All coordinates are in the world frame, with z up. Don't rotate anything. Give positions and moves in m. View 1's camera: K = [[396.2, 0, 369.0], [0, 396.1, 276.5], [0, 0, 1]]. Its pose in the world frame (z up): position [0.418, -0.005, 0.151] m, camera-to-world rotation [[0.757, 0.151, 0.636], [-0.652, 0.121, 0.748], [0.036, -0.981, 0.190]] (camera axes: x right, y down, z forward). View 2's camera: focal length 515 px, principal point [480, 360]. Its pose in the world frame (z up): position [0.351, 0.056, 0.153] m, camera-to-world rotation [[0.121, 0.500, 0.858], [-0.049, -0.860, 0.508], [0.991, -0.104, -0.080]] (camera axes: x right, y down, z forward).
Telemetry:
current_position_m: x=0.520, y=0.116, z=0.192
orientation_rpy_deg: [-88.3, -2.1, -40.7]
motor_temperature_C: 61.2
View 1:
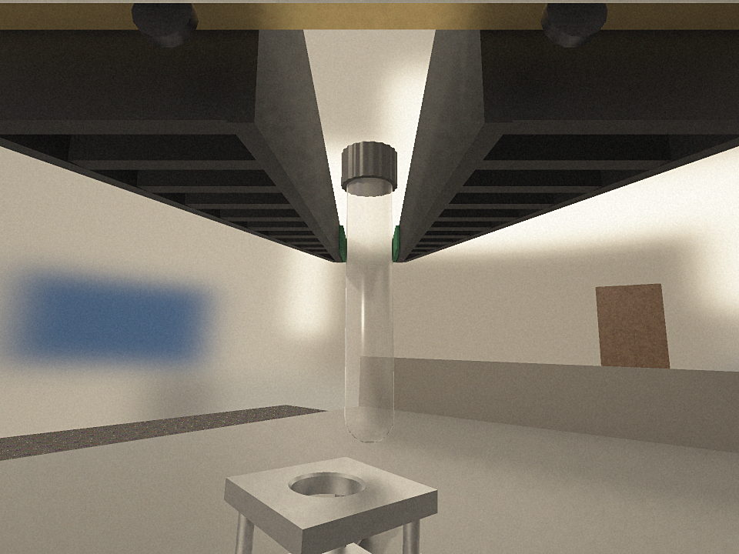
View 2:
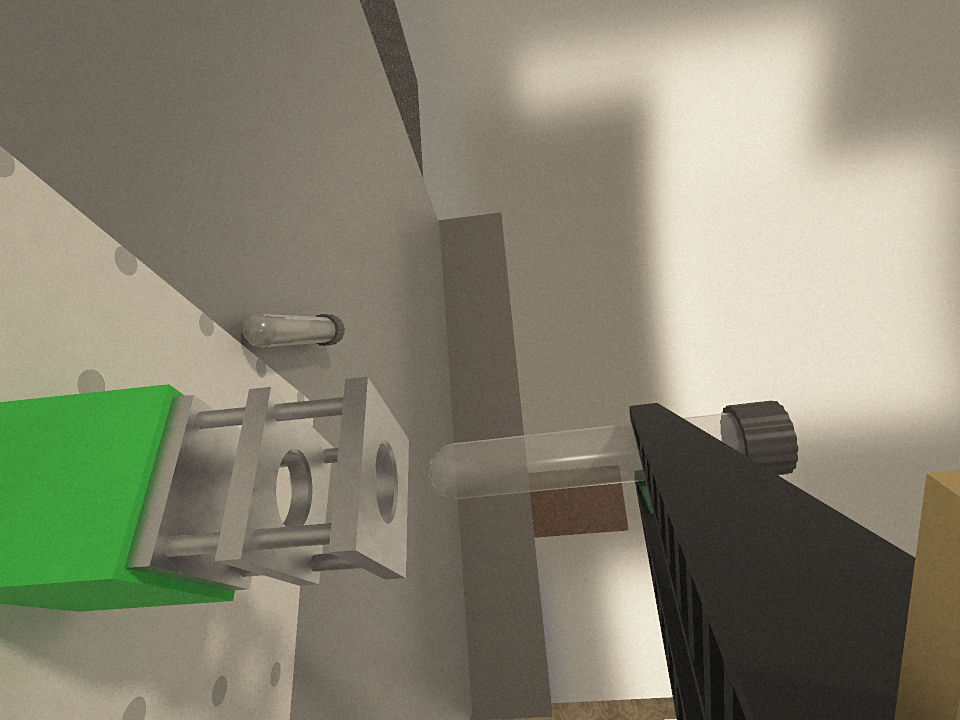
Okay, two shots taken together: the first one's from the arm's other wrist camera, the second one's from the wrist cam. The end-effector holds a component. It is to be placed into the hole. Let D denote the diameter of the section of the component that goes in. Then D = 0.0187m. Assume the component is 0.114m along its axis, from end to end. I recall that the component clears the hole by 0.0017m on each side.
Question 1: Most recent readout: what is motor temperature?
61.2 C

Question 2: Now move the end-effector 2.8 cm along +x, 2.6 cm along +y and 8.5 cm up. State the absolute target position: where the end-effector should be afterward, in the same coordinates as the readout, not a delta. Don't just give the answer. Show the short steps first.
Now at x=0.520, y=0.116, z=0.192
Move by x=0.028, y=0.026, z=0.085
x: 0.520 + 0.028 = 0.548
y: 0.116 + 0.026 = 0.142
z: 0.192 + 0.085 = 0.277
Answer: x=0.548, y=0.142, z=0.277

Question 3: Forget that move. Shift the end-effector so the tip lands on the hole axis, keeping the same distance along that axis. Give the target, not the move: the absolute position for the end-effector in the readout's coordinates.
x=0.495, y=0.106, z=0.192
